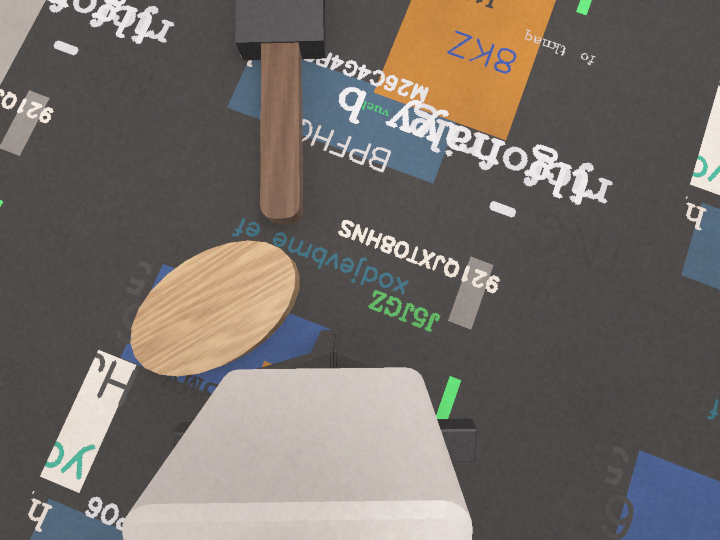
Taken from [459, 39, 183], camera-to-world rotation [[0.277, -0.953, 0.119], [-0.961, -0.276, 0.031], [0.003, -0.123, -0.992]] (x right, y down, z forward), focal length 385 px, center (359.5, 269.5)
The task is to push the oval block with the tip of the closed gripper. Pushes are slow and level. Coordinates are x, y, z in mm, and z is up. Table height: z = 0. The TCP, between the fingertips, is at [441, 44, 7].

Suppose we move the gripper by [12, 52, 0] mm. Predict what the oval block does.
It slides, and turns counterclockwise by about 30° (seen from above).

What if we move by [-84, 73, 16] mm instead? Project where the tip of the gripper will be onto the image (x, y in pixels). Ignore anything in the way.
[91, 517]

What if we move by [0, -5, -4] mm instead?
[348, 356]

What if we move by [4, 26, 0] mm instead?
[283, 330]

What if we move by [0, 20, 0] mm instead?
[295, 342]
